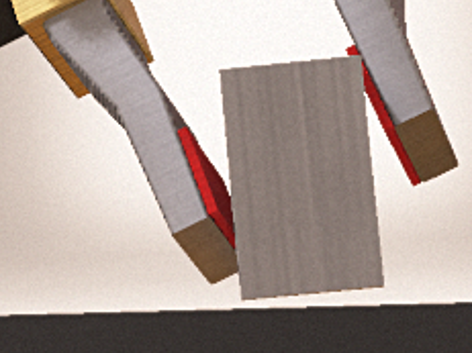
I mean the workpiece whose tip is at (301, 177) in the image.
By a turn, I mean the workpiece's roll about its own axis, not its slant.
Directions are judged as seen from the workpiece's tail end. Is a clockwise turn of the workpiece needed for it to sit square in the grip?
Yes
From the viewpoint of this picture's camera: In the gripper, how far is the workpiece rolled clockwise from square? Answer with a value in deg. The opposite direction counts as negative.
20
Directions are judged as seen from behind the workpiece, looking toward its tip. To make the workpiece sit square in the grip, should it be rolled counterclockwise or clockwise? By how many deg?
20° clockwise
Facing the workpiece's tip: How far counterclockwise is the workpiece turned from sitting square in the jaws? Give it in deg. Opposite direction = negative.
-20
